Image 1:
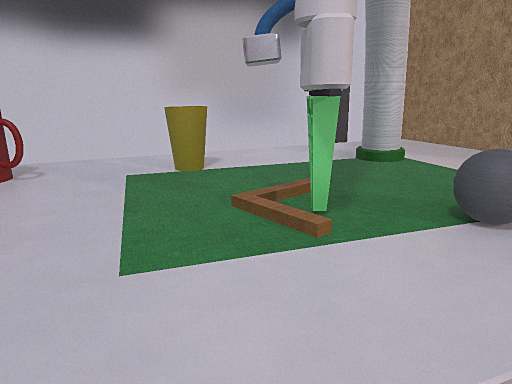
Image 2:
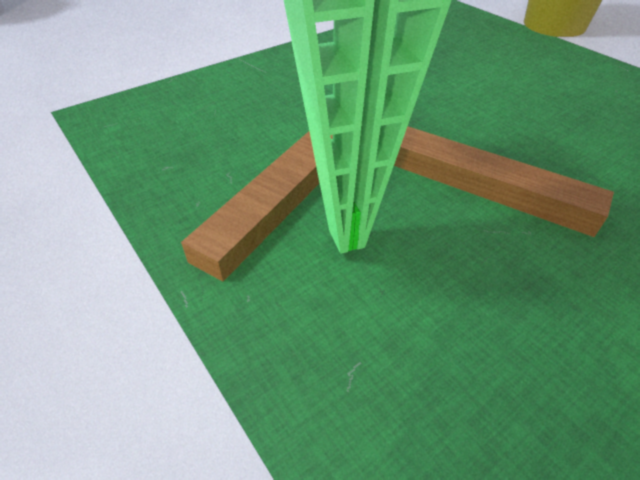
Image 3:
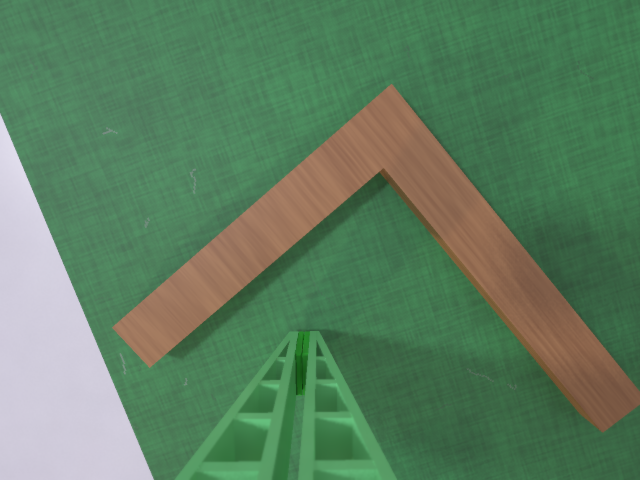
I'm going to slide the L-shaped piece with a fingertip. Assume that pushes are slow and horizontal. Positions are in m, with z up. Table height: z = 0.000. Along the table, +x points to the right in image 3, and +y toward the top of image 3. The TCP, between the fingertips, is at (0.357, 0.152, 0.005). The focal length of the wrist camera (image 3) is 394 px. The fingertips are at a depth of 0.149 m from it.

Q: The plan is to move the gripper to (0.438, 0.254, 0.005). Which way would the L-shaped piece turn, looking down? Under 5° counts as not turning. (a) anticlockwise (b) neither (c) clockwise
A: b
